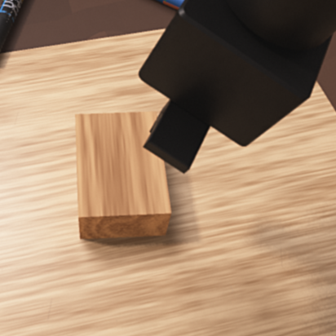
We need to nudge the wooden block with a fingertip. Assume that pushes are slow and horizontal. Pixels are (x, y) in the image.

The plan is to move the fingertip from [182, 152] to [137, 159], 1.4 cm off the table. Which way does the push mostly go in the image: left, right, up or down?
left

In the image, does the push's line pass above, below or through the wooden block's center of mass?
Above it

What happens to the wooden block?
It slides, and turns counterclockwise by about 10° (seen from above).
